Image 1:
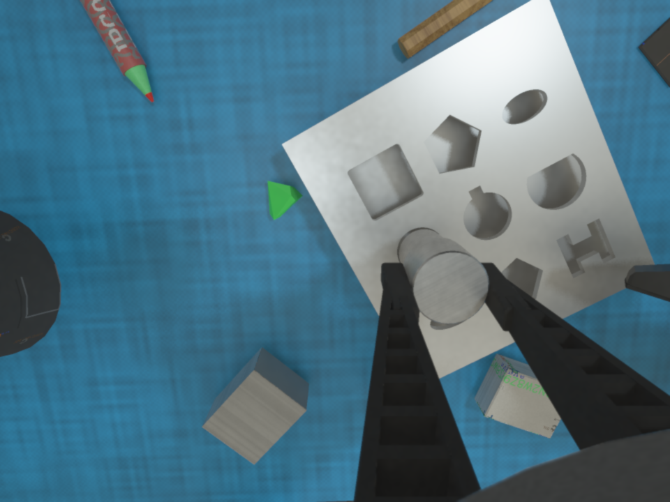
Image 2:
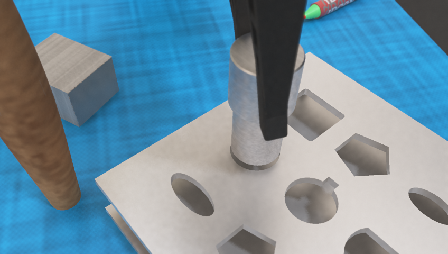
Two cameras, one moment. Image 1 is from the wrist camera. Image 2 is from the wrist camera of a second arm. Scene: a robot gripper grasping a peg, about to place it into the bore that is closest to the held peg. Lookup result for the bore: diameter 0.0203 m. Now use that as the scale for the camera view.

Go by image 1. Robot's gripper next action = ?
It's lined up and straight, so slide it straight in.
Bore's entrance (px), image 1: (421, 251)
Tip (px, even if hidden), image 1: (422, 252)
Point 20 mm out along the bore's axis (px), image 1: (431, 263)
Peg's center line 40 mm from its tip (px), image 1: (445, 281)
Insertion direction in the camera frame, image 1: [0.00, -0.24, 0.97]
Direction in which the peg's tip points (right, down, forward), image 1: [0.01, -0.23, 0.97]
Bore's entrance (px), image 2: (255, 150)
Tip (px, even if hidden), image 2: (255, 147)
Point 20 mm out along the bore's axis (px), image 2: (259, 116)
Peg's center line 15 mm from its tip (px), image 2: (258, 122)
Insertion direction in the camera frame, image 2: [-0.02, 0.67, 0.75]
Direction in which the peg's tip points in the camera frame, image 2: [-0.02, 0.67, 0.74]
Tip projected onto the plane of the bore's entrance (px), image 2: (255, 150)
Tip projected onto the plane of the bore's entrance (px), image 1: (421, 251)
